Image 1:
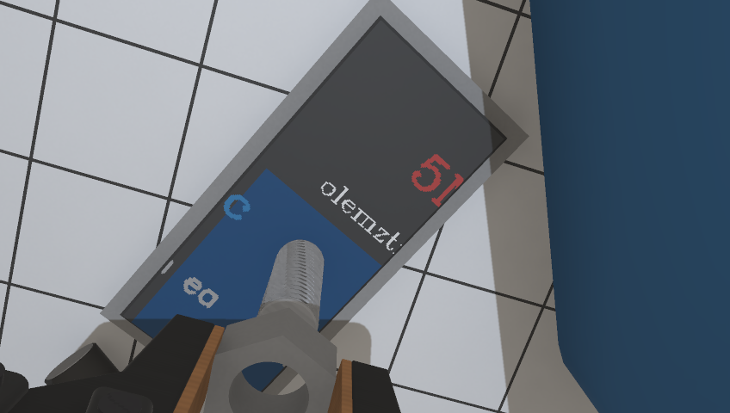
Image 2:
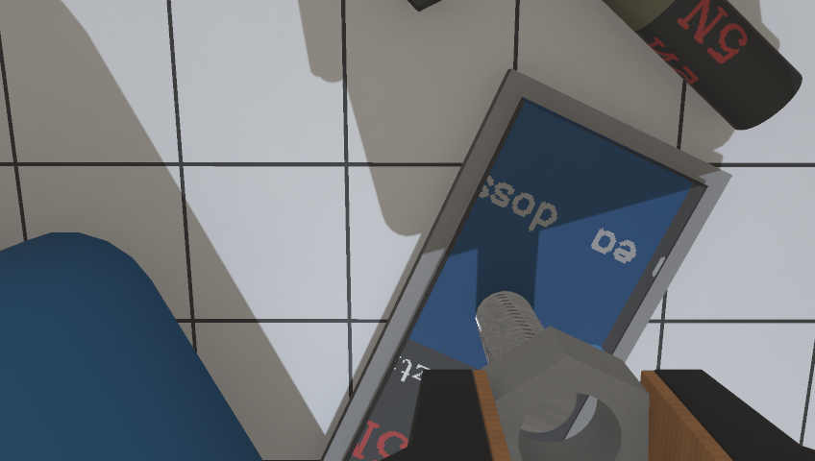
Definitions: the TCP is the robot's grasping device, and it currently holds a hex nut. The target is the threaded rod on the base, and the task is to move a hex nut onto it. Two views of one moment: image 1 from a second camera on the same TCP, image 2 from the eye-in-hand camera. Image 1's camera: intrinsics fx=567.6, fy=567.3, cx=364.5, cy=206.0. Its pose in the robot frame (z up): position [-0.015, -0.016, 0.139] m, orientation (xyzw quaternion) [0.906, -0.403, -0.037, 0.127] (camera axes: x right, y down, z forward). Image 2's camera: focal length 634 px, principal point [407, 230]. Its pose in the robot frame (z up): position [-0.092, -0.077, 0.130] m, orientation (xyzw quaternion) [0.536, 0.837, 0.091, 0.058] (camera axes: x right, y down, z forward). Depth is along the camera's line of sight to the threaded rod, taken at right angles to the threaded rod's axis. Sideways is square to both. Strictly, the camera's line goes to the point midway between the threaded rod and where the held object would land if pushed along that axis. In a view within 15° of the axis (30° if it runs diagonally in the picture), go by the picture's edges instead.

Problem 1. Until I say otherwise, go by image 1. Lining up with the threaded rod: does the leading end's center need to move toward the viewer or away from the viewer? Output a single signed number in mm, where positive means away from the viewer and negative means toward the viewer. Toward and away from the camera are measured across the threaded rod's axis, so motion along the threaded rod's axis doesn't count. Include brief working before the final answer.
Image 1: leading end at [276, 363], threaded rod at [286, 328]
Image 2: leading end at [551, 400], threaded rod at [539, 399]
Let g be the gap along the axis, d the offset away from image 1's camera, and s the offset to the right in image 1
s ≈ -0.4 mm
In image 1 it looks 6.2 mm out along the axis: 0.46 g + 0.89 d = 6.2
In image 2 it looks 0.8 mm out along the axis: 0.49 g - 0.82 d - 0.29 s = 0.8
Solving: g = 7.0 mm, d = 3.3 mm
Final answer: -3.3
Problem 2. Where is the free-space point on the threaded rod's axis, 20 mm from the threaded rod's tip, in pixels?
[273, 389]
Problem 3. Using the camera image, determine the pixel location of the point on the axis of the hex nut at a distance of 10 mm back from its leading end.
[269, 396]
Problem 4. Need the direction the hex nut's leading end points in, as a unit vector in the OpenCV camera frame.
[-0.03, -0.26, 0.96]
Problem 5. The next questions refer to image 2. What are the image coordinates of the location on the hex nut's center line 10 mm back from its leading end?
[569, 439]
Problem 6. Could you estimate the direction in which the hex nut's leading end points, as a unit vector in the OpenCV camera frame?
[0.00, -0.21, 0.98]
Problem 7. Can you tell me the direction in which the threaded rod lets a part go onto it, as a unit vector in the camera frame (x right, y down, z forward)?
[0.00, -0.21, 0.98]
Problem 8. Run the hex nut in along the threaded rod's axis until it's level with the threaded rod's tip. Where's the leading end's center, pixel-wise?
[540, 378]
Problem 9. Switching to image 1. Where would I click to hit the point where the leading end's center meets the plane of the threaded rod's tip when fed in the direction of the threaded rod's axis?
[280, 343]
